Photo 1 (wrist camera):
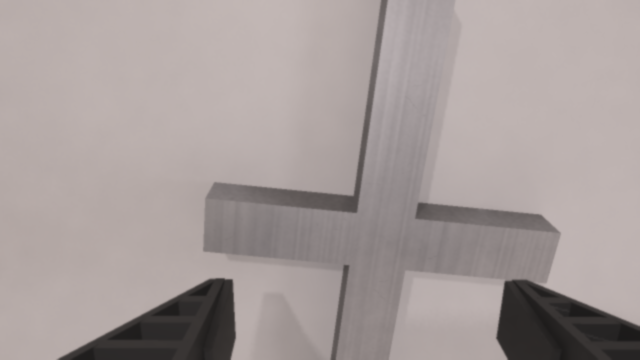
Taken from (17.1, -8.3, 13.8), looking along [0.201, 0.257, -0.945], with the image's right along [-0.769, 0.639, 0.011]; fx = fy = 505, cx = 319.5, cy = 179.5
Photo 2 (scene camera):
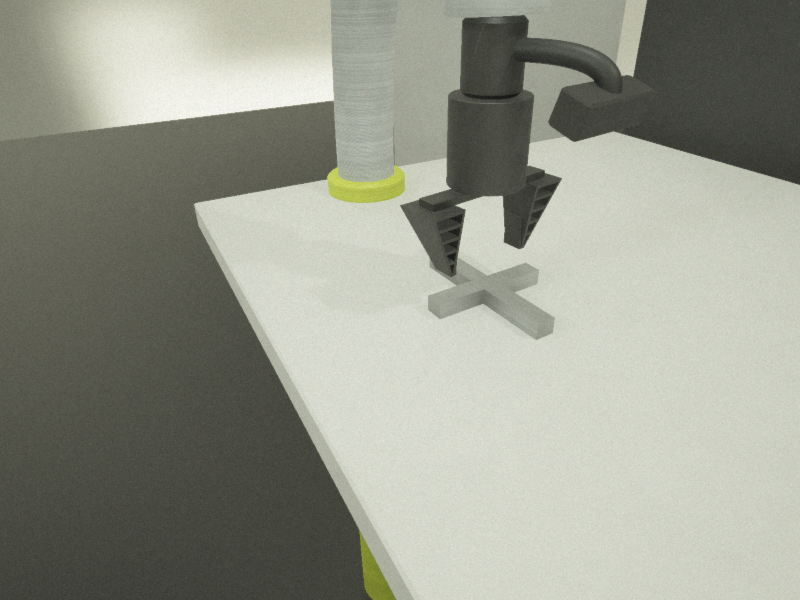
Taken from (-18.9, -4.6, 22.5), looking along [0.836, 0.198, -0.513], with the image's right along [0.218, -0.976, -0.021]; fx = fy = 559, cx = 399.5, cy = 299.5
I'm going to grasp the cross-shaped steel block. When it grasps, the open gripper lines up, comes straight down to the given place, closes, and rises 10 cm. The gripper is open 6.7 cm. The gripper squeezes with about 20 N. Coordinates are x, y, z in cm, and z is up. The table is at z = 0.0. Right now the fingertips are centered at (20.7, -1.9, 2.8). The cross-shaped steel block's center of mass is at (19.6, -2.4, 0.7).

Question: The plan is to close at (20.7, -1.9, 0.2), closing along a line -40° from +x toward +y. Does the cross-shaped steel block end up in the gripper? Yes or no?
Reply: No
